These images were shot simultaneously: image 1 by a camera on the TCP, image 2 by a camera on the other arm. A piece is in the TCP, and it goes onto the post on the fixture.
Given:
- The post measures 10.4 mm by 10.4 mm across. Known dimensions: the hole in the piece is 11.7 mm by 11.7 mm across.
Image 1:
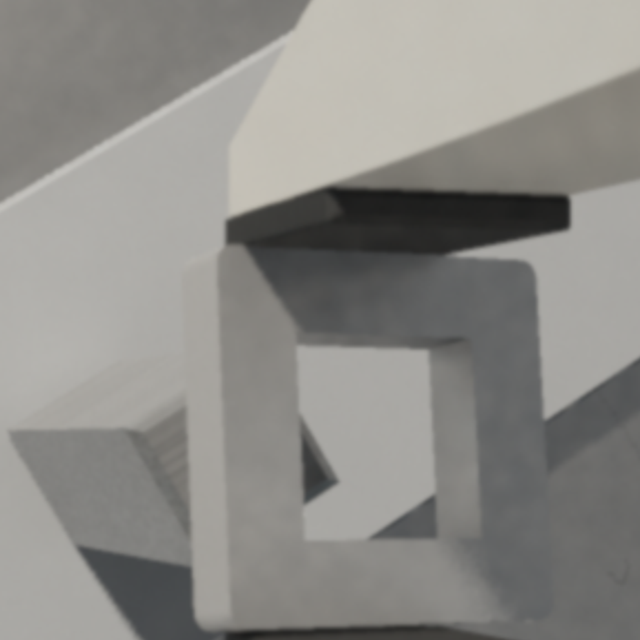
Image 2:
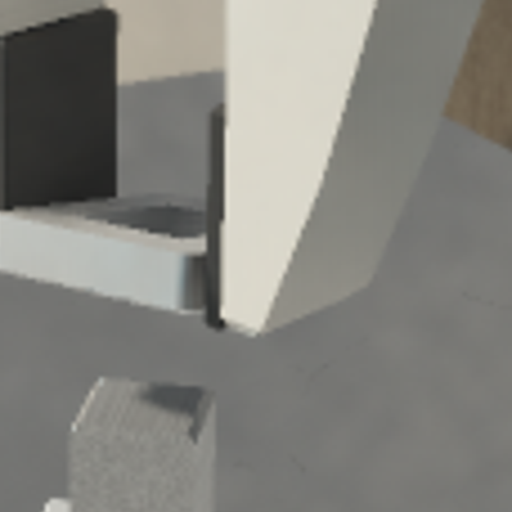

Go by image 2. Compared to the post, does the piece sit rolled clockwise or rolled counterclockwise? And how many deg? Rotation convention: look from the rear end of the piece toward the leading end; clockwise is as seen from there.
clockwise, 31°
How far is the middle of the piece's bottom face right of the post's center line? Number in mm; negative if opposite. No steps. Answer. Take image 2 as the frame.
2.0
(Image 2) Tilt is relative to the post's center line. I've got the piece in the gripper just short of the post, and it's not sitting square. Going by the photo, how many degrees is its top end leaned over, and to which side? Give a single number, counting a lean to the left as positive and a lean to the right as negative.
-2°
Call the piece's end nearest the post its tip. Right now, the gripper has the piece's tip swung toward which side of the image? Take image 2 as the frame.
Left
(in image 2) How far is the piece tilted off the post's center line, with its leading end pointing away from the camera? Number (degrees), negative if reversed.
-11
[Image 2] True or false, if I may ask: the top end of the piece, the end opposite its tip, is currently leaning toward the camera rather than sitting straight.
False
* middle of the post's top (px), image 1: [236, 455]
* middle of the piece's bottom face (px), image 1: [348, 445]
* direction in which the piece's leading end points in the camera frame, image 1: [-0.45, 0.11, 0.89]
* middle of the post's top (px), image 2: [144, 404]
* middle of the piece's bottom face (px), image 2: [171, 278]
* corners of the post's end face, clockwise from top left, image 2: [103, 377], [206, 387], [187, 432], [81, 421]
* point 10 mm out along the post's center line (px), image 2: [146, 293]
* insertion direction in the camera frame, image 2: [-0.04, 0.91, 0.42]
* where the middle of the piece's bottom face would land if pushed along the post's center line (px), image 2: [169, 388]
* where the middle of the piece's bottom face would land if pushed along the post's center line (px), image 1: [293, 445]
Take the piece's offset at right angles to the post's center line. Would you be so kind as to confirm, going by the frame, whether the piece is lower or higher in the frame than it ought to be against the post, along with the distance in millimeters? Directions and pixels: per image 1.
Higher, 0.7 mm
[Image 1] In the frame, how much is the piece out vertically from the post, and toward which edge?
0.7 mm, toward the top edge
